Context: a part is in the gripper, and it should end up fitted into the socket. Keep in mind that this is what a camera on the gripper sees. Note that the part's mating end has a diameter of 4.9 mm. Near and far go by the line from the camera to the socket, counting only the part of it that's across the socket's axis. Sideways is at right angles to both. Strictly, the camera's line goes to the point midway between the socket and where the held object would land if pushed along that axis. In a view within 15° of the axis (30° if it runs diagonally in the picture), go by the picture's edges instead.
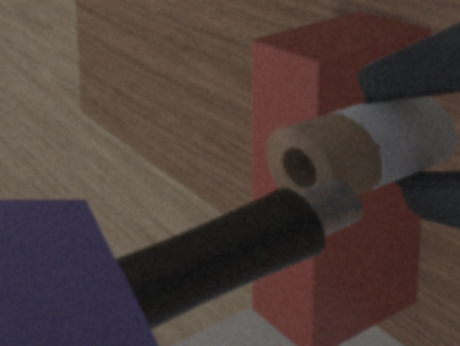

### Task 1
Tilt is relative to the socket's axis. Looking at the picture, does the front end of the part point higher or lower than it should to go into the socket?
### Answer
higher

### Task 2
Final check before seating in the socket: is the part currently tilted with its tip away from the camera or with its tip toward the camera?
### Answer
It is tilted with its tip 3° toward the camera.

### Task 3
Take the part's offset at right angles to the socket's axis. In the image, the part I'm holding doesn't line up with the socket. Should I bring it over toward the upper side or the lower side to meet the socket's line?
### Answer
upper

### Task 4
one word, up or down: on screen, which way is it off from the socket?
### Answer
down

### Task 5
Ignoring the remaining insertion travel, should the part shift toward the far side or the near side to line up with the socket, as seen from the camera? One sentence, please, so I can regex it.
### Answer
It should shift toward the far side.

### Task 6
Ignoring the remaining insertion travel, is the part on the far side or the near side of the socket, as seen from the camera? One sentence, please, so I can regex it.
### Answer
It is on the near side.

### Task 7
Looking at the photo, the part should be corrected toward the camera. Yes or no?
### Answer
No
